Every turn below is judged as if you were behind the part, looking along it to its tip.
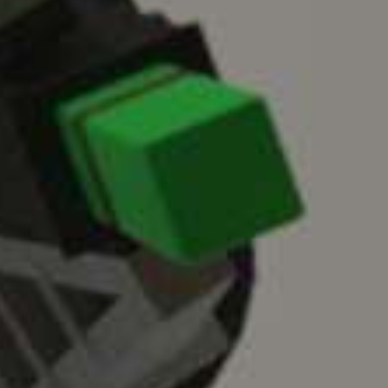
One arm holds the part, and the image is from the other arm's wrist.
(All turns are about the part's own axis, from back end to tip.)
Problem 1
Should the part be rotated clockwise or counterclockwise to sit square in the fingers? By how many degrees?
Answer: Clockwise, 10°
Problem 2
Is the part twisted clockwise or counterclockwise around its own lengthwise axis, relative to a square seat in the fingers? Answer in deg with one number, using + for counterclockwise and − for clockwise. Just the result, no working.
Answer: 10
